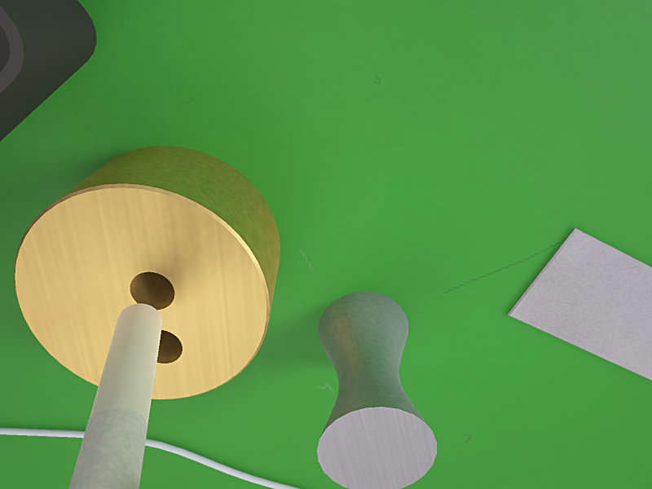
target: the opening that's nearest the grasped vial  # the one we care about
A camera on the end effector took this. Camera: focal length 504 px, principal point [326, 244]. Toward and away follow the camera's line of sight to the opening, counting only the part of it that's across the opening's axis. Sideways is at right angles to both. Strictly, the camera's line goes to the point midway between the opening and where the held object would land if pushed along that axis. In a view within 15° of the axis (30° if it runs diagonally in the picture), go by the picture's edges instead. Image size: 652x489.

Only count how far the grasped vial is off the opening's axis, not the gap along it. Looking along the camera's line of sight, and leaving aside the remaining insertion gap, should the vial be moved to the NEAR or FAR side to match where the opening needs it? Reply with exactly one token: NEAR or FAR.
NEAR

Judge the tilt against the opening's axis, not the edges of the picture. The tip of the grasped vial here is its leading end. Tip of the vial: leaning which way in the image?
Left

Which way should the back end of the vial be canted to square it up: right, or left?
It should be canted left.

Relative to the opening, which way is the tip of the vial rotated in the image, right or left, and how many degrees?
Left, 10 degrees
